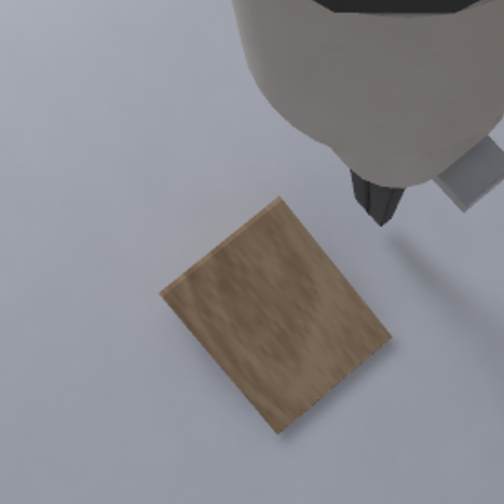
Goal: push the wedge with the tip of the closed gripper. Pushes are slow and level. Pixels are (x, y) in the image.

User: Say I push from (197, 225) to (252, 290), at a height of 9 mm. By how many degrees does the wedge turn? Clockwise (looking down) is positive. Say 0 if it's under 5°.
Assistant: 0
